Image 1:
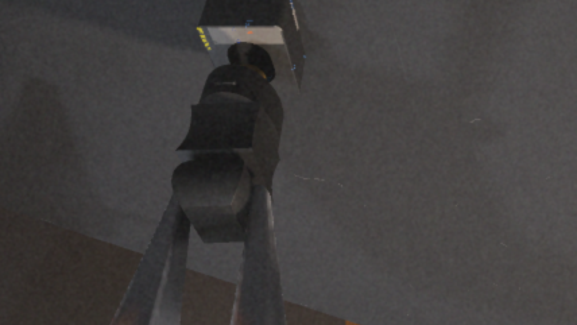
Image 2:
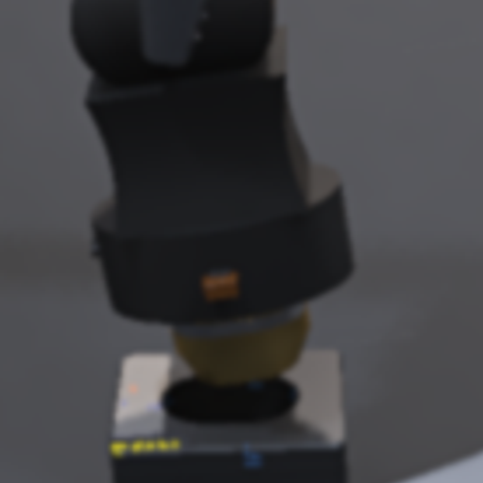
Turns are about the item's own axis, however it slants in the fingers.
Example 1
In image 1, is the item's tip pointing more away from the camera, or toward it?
away
